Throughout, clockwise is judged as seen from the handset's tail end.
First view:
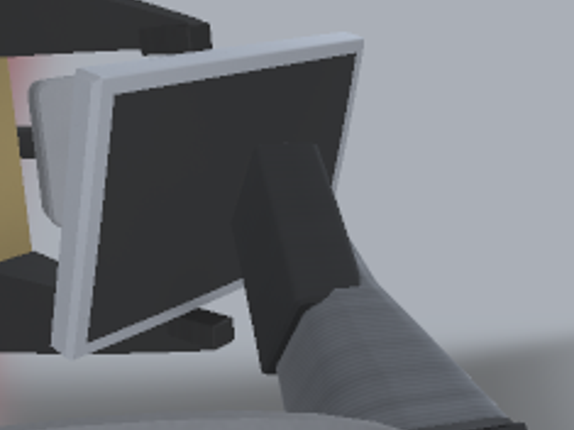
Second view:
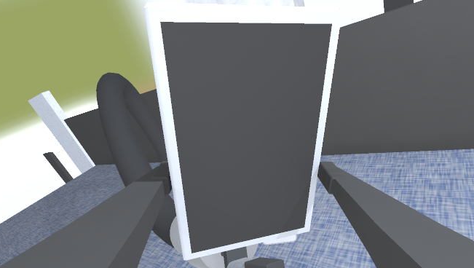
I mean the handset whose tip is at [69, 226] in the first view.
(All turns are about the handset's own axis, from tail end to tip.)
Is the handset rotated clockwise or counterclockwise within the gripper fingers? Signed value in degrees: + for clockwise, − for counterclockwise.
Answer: -15.8
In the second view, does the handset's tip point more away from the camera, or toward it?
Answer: Away
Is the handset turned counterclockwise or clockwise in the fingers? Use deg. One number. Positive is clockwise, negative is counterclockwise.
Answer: -15.8
